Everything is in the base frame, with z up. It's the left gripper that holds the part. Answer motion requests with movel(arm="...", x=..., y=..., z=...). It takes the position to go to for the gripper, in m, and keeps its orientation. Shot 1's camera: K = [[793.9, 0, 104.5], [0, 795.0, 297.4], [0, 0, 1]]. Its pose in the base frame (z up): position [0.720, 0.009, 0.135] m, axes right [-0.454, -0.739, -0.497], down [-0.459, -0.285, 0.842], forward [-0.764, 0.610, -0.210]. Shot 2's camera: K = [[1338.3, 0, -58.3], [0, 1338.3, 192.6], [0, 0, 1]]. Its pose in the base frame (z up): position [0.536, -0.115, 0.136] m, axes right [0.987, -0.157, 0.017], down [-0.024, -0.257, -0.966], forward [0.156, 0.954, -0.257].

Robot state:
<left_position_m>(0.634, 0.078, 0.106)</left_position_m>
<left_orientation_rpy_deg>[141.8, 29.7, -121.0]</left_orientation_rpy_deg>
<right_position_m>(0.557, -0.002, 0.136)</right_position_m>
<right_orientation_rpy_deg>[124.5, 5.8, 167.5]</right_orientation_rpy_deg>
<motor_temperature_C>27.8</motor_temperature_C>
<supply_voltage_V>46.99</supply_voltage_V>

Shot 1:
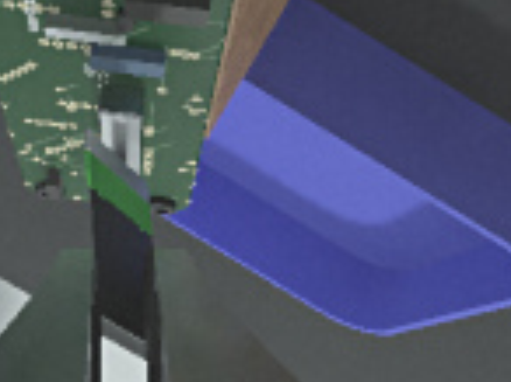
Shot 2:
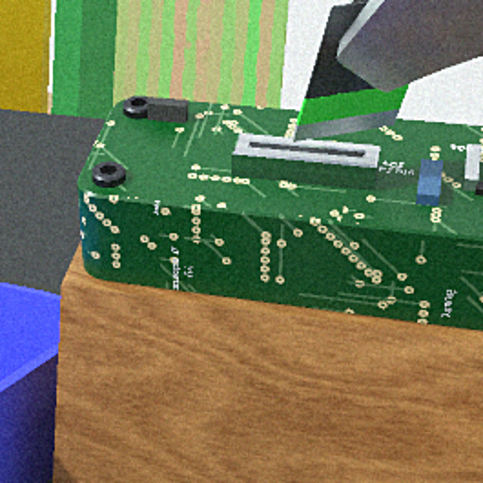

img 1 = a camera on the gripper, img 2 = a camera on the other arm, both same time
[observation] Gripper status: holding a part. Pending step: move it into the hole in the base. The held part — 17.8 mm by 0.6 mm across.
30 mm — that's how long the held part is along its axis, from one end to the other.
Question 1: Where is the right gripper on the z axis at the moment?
0.136
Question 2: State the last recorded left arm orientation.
[141.8, 29.7, -121.0]
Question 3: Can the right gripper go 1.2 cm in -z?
movel(arm="right", x=0.557, y=-0.002, z=0.124)
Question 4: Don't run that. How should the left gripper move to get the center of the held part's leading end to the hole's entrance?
movel(arm="left", x=0.630, y=0.082, z=0.102)
